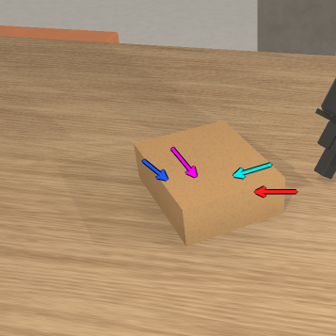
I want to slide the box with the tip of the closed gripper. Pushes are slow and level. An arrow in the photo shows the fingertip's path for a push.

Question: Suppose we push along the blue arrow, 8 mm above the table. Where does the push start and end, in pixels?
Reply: From (143, 160) to (166, 178)

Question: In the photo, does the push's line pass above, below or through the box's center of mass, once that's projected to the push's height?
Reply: Below it

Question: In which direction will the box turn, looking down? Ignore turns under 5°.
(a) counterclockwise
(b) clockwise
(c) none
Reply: a
